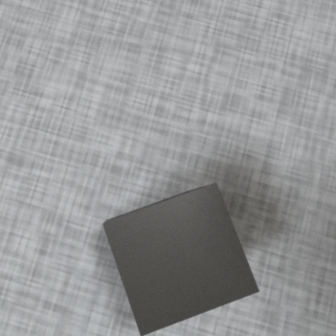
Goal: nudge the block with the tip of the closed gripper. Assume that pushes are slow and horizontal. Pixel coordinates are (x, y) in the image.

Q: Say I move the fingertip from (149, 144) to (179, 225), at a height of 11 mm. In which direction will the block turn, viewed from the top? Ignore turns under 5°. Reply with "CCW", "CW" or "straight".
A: CW
